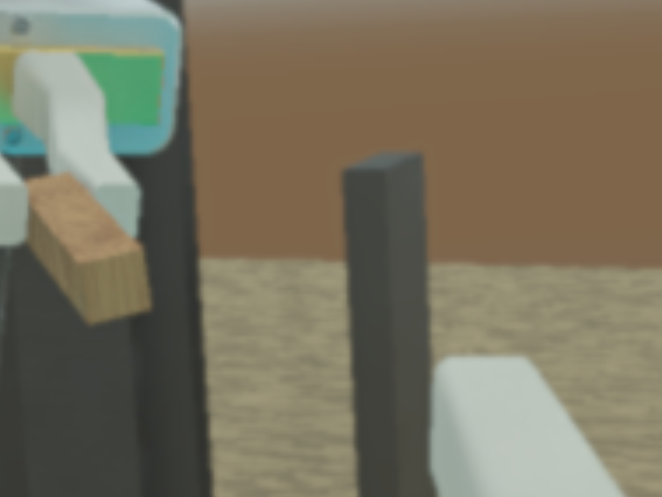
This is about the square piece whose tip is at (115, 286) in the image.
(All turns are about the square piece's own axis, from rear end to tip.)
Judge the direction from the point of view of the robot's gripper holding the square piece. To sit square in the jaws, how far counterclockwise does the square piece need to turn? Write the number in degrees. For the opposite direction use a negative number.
+13
